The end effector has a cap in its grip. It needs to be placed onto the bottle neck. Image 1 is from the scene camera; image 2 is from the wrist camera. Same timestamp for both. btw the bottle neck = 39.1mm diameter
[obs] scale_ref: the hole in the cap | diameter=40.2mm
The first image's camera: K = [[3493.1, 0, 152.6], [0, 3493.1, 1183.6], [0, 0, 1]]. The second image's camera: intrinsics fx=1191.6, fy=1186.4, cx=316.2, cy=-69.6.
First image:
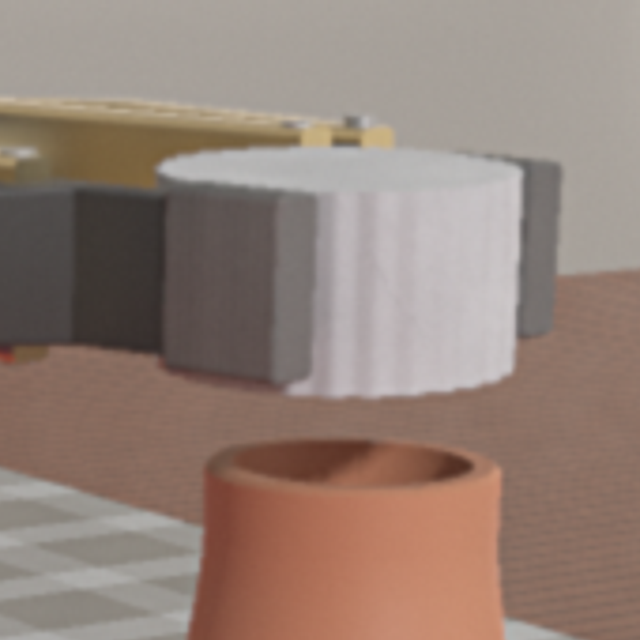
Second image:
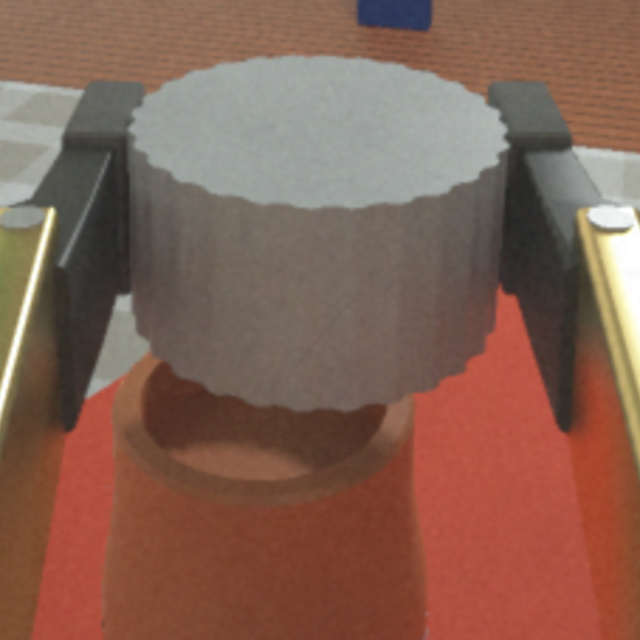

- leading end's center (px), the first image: (334, 363)
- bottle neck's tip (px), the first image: (352, 462)
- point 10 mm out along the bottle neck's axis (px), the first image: (355, 385)
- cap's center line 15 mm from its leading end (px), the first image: (336, 244)
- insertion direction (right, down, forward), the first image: [-0.02, 0.93, 0.38]
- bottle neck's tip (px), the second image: (264, 394)
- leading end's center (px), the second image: (314, 296)
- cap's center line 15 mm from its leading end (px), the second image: (317, 189)
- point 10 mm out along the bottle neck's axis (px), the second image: (263, 326)
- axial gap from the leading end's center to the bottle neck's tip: 13.6 mm
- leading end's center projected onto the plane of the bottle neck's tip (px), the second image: (313, 390)
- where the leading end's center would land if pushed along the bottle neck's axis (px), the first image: (330, 470)
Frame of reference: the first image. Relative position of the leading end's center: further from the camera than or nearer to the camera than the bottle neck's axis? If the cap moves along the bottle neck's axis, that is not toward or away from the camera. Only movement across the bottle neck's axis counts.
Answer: nearer
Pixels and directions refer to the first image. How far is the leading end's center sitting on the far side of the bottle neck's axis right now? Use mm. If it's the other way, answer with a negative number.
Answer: -5.7
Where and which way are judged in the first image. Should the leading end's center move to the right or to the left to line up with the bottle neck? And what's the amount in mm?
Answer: 2.9 mm right
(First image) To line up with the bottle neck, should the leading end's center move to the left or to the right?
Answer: right
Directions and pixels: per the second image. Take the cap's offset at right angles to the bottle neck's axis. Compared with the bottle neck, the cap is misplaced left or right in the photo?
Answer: Right
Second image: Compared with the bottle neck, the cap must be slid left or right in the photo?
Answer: Left
